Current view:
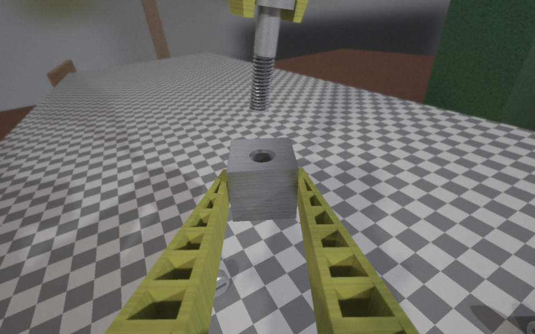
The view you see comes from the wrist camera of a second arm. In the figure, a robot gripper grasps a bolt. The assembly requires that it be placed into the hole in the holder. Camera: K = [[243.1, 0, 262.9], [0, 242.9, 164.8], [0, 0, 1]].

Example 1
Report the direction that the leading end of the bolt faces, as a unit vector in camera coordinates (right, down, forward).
[-0.12, 0.82, 0.55]
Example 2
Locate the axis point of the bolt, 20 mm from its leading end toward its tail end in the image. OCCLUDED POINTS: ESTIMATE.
(263, 67)
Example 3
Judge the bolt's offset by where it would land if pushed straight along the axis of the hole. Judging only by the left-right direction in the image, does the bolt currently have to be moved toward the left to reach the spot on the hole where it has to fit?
No
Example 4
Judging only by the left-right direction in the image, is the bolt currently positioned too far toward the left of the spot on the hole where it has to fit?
Yes
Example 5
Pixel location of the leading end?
(258, 109)
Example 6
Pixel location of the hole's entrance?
(262, 155)
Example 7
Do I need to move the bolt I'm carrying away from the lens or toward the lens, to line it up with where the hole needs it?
I need to move it toward the lens.
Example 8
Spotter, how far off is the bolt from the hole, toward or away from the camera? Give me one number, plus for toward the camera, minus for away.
-5.8 mm
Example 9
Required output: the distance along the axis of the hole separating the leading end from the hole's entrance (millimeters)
23.2
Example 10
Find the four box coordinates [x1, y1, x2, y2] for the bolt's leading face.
[248, 105, 267, 113]
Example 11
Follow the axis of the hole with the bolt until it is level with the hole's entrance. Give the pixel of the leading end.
(260, 150)
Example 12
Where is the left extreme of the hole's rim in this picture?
(251, 155)
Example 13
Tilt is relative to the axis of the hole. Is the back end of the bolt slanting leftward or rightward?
It slants rightward.
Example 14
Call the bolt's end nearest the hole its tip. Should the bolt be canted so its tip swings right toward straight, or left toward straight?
Right
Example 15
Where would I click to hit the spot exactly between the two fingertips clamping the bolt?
(266, 18)
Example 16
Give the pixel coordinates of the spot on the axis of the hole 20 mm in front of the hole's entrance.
(260, 119)
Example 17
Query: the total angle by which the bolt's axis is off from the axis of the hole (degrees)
9
